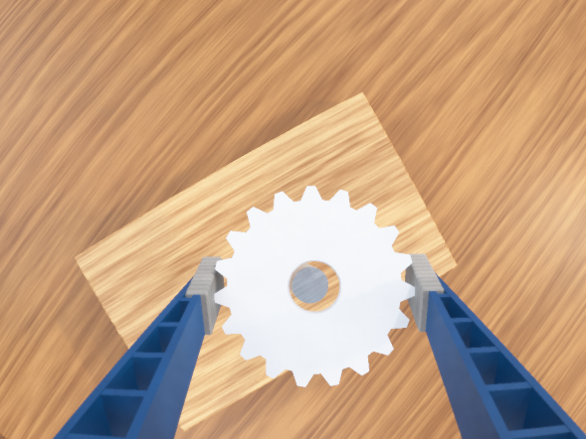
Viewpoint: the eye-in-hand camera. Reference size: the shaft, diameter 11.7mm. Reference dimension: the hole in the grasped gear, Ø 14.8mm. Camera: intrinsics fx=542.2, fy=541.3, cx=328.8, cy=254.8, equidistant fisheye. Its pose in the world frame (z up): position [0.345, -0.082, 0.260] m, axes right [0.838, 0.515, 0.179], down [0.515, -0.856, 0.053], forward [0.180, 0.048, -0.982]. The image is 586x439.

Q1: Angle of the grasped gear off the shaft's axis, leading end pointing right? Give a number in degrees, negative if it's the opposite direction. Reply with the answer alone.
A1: 8.7

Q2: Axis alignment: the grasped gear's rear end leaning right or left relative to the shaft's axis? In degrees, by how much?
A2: 8.7° left

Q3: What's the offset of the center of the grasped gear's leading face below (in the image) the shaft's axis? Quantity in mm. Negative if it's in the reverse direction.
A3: -1.1

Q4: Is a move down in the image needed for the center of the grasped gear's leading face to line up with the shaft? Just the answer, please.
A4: Yes

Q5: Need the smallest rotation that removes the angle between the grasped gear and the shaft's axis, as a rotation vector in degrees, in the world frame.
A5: [0, 10, 0]

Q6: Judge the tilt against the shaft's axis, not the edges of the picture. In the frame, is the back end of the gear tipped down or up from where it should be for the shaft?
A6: up

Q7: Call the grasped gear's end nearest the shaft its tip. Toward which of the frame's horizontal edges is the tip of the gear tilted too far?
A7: Toward the bottom edge

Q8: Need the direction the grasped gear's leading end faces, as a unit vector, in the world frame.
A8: [0.18, 0.00, -0.98]

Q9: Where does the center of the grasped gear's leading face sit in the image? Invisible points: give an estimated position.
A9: (314, 286)

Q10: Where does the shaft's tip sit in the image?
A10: (310, 285)

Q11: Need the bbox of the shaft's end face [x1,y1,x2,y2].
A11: [292, 267, 328, 303]

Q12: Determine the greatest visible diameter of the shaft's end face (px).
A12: 37

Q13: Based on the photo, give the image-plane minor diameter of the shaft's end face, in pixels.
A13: 36

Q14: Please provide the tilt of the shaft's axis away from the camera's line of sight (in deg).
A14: 10.4

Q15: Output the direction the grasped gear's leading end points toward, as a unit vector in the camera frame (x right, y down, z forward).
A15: [-0.03, 0.04, 1.00]

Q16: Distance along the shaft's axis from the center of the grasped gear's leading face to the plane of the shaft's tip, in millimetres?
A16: Hard to tell when looking along the axis: about 0 to 18 mm. A side view would settle it.

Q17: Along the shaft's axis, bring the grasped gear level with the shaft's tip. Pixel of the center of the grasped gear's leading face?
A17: (307, 281)
